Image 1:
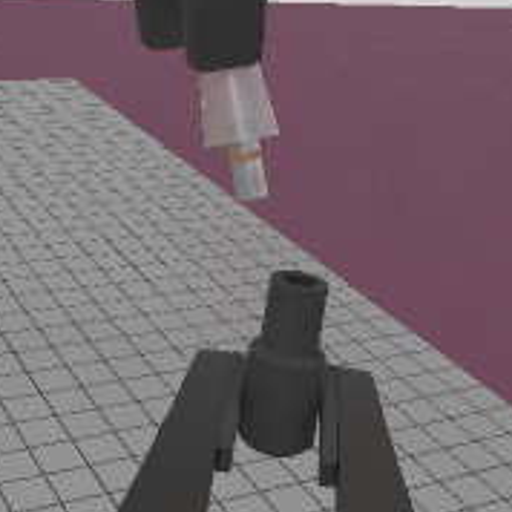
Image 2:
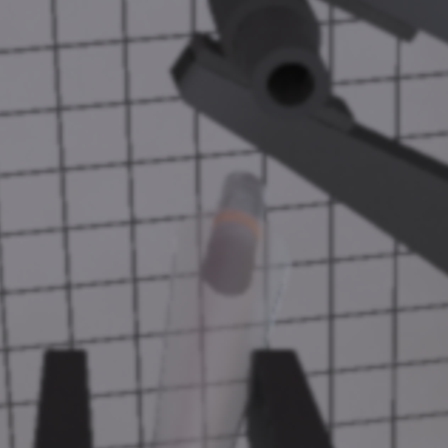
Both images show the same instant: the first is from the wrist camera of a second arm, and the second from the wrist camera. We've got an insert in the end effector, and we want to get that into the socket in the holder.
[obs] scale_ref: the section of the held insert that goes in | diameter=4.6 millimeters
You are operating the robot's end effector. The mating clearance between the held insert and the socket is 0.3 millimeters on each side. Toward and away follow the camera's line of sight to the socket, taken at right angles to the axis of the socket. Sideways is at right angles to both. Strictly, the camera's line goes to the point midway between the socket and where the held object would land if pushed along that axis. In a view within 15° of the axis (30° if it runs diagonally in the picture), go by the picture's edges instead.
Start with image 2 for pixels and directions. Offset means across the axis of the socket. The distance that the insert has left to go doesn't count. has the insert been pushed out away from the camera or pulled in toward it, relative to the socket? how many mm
pushed out away from the camera, 3 mm
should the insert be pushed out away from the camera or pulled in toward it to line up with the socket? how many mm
pulled in toward the camera, 3 mm
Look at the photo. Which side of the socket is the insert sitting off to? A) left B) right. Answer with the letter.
A
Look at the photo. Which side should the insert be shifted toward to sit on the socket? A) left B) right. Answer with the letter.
B
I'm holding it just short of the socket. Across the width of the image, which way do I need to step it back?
To the right.
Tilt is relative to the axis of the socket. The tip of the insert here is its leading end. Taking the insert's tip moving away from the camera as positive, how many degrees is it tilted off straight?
-6°
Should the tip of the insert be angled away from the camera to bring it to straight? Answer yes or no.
yes
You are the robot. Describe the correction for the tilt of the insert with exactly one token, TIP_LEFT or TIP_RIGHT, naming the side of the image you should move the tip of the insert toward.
TIP_LEFT
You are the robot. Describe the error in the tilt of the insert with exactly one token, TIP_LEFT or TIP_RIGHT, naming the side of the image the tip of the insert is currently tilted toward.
TIP_RIGHT
